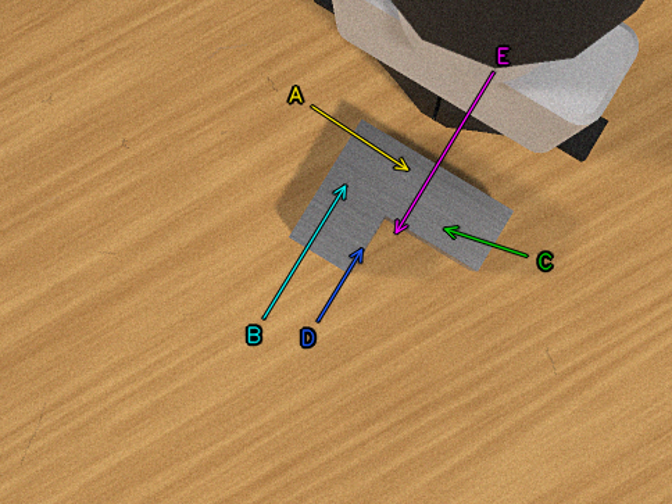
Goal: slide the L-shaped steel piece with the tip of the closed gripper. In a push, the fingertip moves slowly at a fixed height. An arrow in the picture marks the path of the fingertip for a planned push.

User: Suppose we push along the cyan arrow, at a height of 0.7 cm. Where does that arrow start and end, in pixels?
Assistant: From [263, 318] to [344, 186]

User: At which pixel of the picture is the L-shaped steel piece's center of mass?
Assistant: [395, 205]

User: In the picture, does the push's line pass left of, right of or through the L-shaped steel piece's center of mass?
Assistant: Left of it

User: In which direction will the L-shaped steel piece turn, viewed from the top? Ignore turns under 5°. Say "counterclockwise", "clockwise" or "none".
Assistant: clockwise
